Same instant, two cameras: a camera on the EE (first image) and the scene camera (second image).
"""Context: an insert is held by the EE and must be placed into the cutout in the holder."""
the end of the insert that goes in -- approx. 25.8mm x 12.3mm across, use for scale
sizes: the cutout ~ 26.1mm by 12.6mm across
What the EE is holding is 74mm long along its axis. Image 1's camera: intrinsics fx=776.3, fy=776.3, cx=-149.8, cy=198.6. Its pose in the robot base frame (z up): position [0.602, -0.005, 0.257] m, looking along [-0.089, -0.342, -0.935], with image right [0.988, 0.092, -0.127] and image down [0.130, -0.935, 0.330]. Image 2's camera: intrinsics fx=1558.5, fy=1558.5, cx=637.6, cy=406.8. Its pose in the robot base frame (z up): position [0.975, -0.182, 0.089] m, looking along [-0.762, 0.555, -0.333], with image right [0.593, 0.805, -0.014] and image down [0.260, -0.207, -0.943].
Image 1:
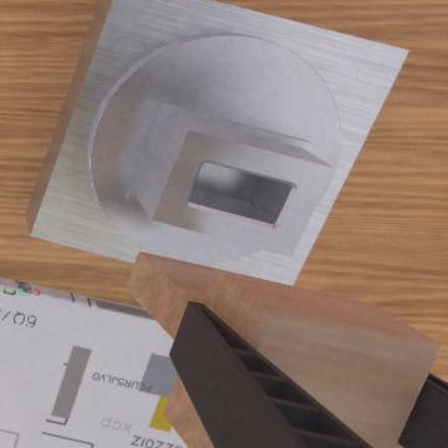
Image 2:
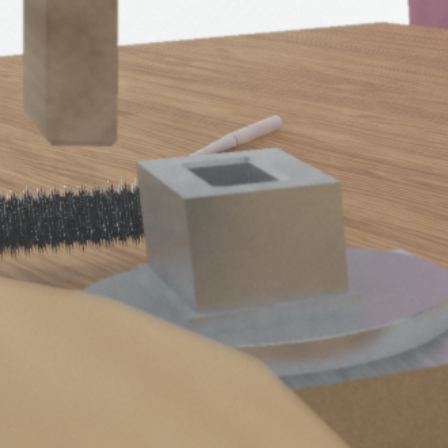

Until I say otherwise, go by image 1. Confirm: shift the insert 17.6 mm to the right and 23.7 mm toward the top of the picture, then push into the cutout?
No. Swing the insert's back end 7 deg to the left and 5 deg toward the bottom of the picture, pivoting on its leading end. Then make that move, and push it straight in.
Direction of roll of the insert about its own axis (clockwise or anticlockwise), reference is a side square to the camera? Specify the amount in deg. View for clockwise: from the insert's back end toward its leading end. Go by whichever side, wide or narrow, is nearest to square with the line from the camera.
27 deg anticlockwise
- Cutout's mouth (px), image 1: (240, 194)
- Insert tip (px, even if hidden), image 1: (173, 278)
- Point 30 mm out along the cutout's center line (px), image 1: (281, 233)
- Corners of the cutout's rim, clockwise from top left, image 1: (204, 162), (294, 186), (276, 226), (187, 202)
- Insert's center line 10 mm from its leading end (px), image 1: (187, 291)
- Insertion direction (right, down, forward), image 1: [0.13, -0.33, 0.94]
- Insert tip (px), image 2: (69, 130)
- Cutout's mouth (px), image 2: (234, 171)
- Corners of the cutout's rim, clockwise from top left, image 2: (184, 163), (248, 157), (286, 178), (218, 186)
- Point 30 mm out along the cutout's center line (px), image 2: (217, 8)
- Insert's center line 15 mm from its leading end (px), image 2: (69, 49)
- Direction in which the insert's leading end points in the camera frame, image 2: [-0.13, 0.92, 0.36]
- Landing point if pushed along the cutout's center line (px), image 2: (75, 175)
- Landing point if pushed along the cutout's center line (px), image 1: (165, 266)
